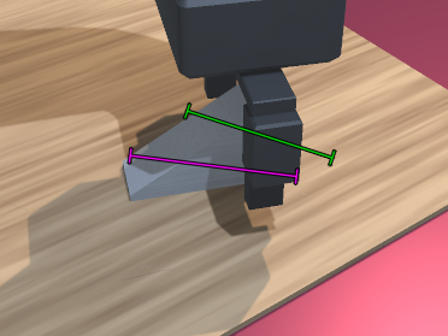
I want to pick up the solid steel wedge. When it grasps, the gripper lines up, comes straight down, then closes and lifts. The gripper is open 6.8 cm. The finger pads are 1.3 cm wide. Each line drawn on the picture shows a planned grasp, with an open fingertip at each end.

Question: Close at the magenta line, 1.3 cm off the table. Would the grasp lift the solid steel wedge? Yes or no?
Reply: No
